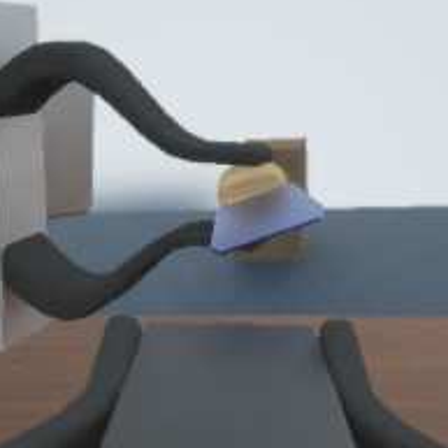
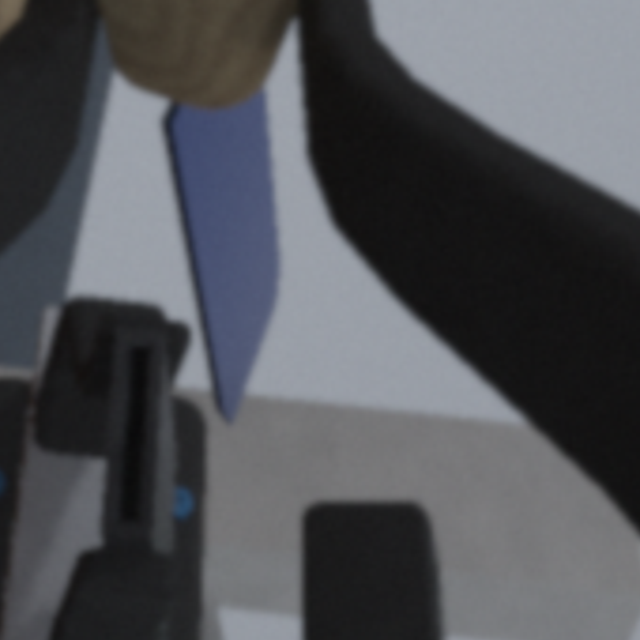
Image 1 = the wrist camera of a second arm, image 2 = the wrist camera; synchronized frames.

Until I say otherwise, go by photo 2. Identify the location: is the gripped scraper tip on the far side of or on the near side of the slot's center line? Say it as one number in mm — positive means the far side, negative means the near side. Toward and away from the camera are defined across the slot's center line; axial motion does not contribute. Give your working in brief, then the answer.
Photo 2: tip at [253, 362], slot at [133, 427]
Photo 1: tip at [270, 236], slot at [229, 345]
Let g be the gap along the axis, d the offset away from photo 2's camera, and s the offset to the right in photo 2
s ≈ 15.4 mm
In photo 2 it looks 4.4 mm out along the axis: 0.34 g + 0.93 d - 0.12 s = 4.4
In photo 1 it looks 16.1 mm out along the axis: 0.34 g - 0.09 d + 0.94 s = 16.1
Solving: g = 6.0 mm, d = 4.5 mm
Answer: 4.5

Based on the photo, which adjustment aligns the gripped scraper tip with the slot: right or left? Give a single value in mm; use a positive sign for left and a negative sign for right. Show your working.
Tip at [253, 362], slot at [133, 427]
Gap along the axis ≈ 6.2 mm
Pushed straight in, it lands at [252, 382]
Its miss has a component of 121.4 px right
Scale that way ≈ 7.88 px/mm
Offset = 121.4 / 7.88 = 15.4 mm
Answer: 15.4

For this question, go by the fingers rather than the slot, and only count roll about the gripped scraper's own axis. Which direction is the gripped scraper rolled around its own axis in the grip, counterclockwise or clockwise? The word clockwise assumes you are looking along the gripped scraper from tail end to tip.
Clockwise

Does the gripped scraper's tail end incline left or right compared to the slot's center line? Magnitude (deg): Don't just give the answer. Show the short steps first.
Tip at [253, 362]
50 mm back along its center line: [225, 147]
If it were straight, that would be at [258, 146]
The difference has a component of 33.3 px left
At about 10.24 px/mm, that's 33.3 / 10.24 = 3.3 mm
Its tail end leans asin(3.3 / 50) = 4° that way, so its tip points right
Answer: Left, 4 deg

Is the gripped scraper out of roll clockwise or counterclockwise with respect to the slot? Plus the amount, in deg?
Clockwise, 20 deg

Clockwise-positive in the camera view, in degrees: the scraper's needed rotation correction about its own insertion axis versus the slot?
-20°

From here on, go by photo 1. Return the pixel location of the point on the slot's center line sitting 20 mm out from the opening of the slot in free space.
[230, 305]

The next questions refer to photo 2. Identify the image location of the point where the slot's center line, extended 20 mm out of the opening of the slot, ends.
[124, 359]

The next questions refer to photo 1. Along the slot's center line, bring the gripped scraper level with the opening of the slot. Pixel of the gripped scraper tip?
[272, 244]

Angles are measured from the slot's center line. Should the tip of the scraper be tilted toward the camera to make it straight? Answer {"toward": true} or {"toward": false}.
{"toward": false}

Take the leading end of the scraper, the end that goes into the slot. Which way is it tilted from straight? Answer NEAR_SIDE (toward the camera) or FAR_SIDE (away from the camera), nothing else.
NEAR_SIDE

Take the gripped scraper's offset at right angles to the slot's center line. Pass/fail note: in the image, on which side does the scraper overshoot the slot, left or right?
Right

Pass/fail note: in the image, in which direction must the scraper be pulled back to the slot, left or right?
Left
